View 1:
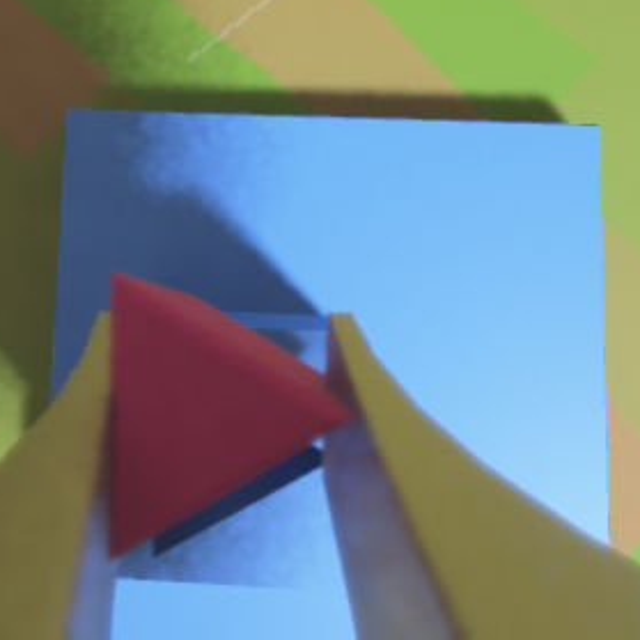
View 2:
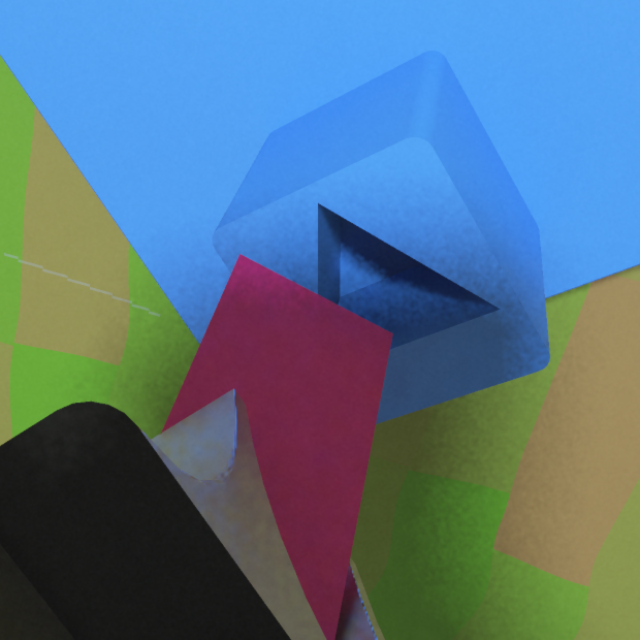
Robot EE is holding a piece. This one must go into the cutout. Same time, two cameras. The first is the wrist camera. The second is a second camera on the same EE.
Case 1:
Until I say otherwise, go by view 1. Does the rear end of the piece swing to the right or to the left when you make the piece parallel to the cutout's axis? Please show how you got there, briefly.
Leading end at (244, 384)
50 mm back along its center line: (193, 412)
If it were straight, that would be at (244, 465)
The difference has a component of 50.6 px to the left
At about 12.65 px/mm, that's 50.6 / 12.65 = 4.0 mm
Its rear end leans asin(4.0 / 50) = 5° that way, so its leading end points to the right
Answer: Right

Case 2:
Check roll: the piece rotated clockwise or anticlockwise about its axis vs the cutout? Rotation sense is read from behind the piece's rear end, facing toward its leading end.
Anticlockwise

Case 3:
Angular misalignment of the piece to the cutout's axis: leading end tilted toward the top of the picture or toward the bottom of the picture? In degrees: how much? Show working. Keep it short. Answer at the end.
Leading end at (244, 384)
50 mm back along its center line: (193, 412)
If it were straight, that would be at (244, 465)
The difference has a component of 51.5 px toward the top of the picture
At about 13.18 px/mm, that's 51.5 / 13.18 = 3.9 mm
Its rear end leans asin(3.9 / 50) = 4° that way, so its leading end points toward the bottom of the picture
Answer: Down, 4°

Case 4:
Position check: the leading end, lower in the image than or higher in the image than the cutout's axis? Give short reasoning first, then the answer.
Leading end at (244, 384), cutout at (216, 453)
Gap along the axis ≈ 4.8 mm
Pushed straight in, it lands at (244, 380)
Its miss has a component of 73.2 px toward the top of the picture
Scale that way ≈ 7.93 px/mm
Offset = 73.2 / 7.93 = 9.2 mm
Answer: Higher
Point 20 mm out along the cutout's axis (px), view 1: (210, 487)
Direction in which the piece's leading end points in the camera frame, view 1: [0.14, 0.23, 0.96]
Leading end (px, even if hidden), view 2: (296, 321)
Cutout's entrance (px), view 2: (376, 298)
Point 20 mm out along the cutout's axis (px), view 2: (357, 388)
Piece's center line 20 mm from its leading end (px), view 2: (261, 429)
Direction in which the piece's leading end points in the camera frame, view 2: [0.29, -0.55, 0.78]
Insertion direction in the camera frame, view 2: [0.28, -0.46, 0.84]
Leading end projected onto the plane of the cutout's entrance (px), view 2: (302, 302)

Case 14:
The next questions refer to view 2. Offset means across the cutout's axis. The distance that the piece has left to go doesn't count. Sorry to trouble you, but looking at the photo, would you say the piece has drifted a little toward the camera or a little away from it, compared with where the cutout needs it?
away
